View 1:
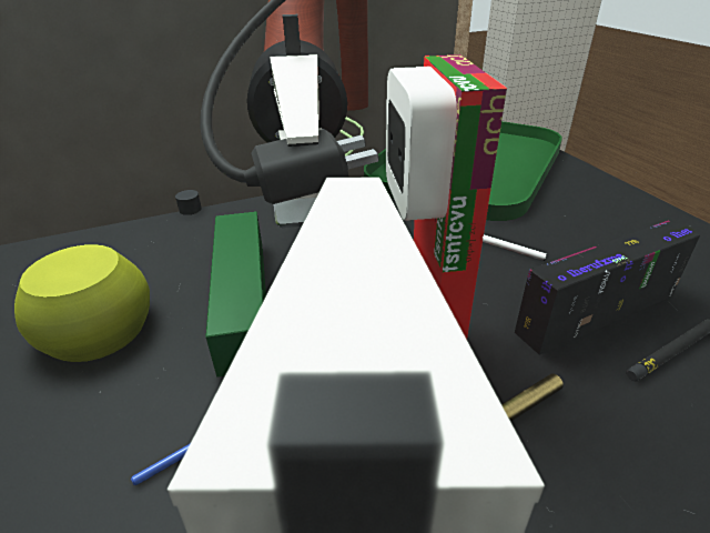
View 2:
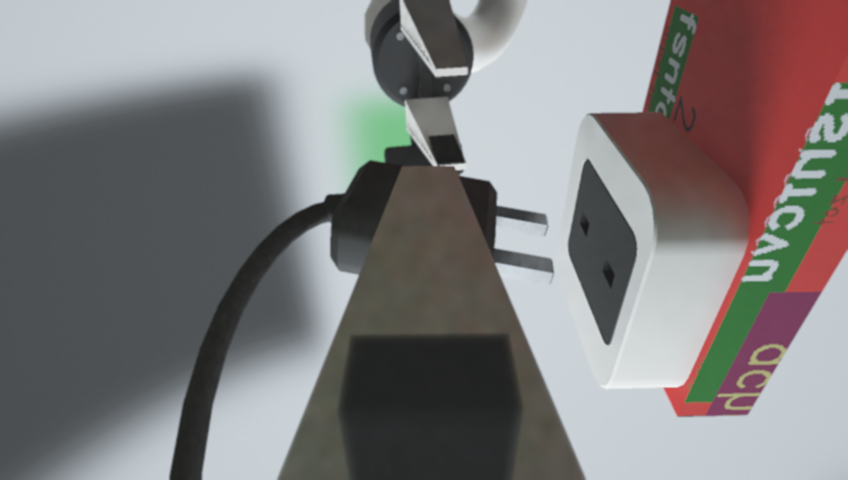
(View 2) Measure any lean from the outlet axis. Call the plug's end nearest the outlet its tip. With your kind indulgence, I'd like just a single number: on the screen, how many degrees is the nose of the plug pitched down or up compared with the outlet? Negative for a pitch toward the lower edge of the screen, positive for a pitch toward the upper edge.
-11°
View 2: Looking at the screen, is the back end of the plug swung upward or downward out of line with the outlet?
upward
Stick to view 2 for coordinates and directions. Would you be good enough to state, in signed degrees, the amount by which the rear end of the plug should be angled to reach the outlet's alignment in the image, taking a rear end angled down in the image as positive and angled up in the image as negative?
+11°
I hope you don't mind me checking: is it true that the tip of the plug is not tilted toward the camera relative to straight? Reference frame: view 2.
No
